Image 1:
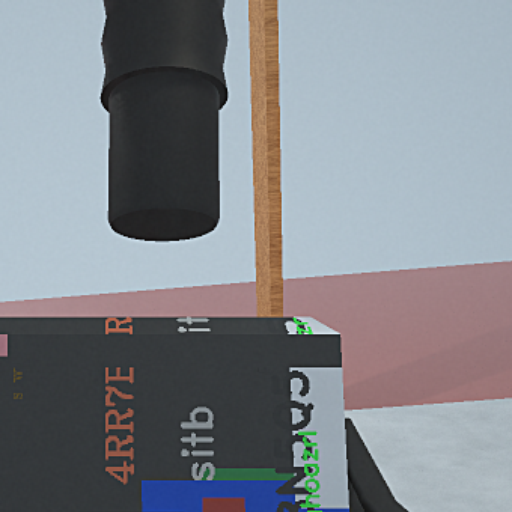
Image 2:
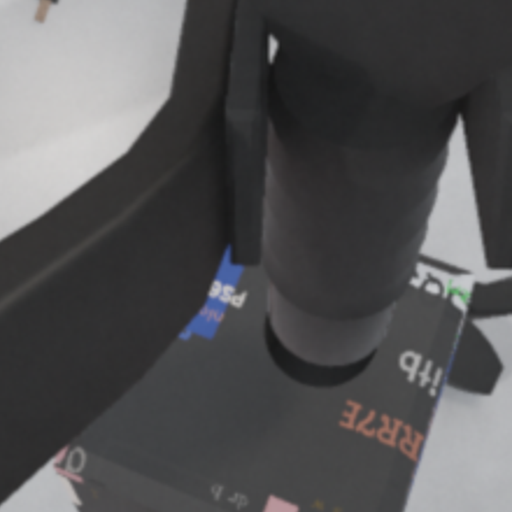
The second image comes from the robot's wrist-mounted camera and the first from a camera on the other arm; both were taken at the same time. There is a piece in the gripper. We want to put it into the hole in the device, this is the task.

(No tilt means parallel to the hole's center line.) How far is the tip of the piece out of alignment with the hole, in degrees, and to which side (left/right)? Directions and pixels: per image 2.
2 degrees, left
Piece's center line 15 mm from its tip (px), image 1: (163, 103)
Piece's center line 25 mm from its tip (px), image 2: (346, 197)
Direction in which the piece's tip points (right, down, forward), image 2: [-0.04, 0.62, 0.79]
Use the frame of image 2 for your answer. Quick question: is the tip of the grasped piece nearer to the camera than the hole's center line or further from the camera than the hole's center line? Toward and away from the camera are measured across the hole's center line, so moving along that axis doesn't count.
Nearer
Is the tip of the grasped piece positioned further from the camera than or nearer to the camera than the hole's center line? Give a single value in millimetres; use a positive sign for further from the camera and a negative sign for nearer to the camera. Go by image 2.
-2.6
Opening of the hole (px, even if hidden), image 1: (183, 342)
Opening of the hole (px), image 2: (321, 329)
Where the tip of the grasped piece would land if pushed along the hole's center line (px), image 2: (327, 352)
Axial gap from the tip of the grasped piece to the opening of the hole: 13.5 mm
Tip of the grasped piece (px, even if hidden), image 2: (329, 305)
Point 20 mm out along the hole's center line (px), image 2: (324, 255)
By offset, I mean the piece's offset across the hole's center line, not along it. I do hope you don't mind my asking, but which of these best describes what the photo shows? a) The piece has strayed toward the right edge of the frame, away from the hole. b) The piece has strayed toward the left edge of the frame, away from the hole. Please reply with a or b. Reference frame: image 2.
a
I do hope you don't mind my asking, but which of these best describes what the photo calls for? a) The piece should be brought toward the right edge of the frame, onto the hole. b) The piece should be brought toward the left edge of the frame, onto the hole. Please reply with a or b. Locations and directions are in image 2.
b
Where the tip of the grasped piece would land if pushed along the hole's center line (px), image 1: (165, 339)
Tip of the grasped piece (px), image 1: (163, 225)
